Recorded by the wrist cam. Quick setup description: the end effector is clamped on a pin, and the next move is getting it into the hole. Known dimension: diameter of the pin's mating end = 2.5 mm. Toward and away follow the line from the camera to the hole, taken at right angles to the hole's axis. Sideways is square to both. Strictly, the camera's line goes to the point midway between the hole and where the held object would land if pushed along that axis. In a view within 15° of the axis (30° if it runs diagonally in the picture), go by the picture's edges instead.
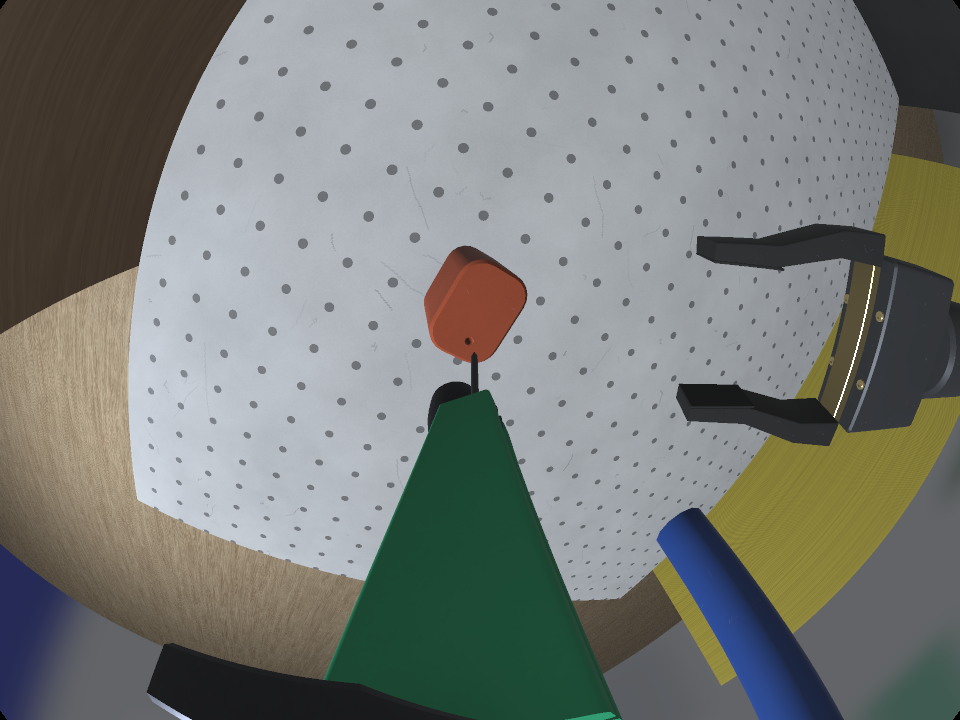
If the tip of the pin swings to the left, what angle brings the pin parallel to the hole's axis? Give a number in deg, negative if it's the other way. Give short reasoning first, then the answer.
Tip at (474, 352)
20 mm back along its center line: (474, 379)
If it were straight, that would be at (484, 376)
The difference has a component of 10.6 px to the left
At about 2.96 px/mm, that's 10.6 / 2.96 = 3.6 mm
Its tail end leans asin(3.6 / 20) = 10° that way, so its tip points to the right
So: 10
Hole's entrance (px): (469, 341)
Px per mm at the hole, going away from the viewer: 2.2
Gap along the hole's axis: 11.5 mm
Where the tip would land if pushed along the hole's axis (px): (469, 341)
